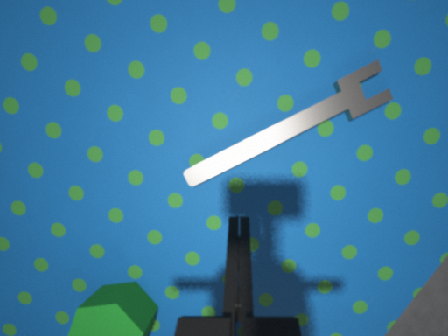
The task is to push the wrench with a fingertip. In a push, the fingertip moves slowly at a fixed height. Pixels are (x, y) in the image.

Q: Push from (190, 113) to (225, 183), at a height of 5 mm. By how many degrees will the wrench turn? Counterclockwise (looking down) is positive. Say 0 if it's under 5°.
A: 17
